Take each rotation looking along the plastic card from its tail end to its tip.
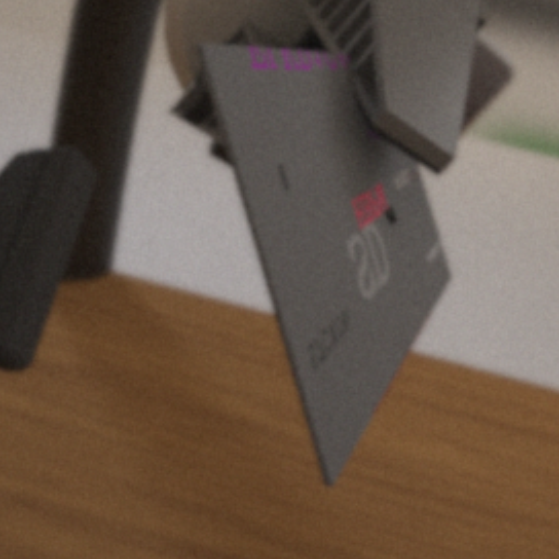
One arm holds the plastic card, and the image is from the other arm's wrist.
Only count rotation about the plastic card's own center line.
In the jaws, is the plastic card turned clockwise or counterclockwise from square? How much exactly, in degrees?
Counterclockwise, 30 degrees
